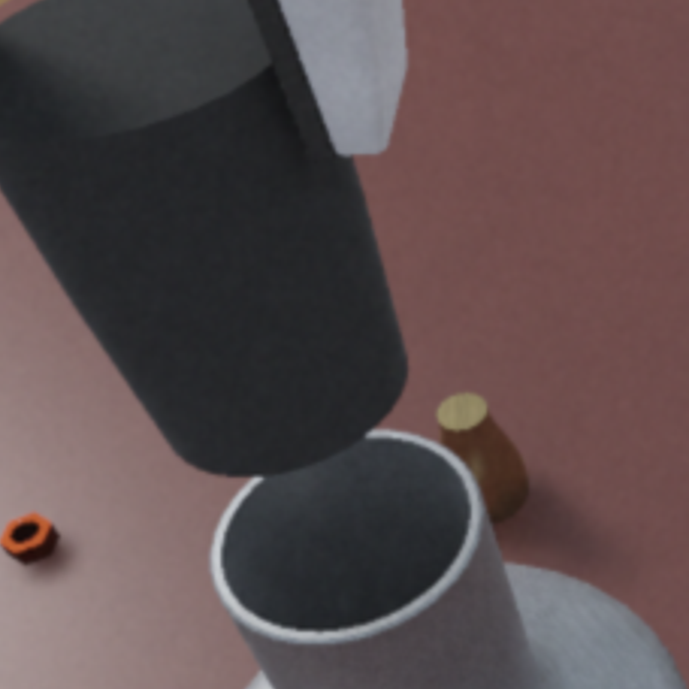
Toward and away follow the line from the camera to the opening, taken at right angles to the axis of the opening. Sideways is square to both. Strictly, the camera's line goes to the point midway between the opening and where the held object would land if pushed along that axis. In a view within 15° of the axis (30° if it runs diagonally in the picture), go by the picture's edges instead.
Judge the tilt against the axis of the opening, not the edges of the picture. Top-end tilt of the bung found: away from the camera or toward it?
The top end is tilted 5° away from the camera.
